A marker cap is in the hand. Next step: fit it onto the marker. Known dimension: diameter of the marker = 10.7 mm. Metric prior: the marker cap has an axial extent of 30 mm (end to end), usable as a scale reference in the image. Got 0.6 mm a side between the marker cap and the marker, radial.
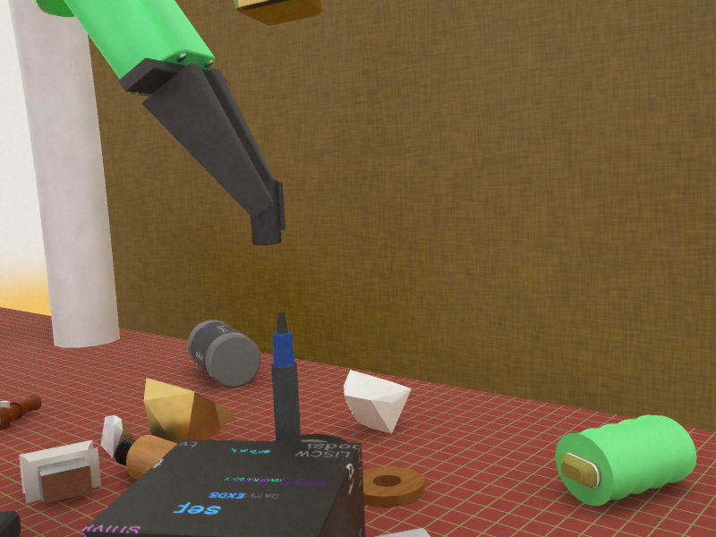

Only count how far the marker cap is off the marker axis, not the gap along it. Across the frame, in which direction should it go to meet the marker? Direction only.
right
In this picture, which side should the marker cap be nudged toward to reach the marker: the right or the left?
It should be nudged toward the right.
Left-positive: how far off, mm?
5.0 mm
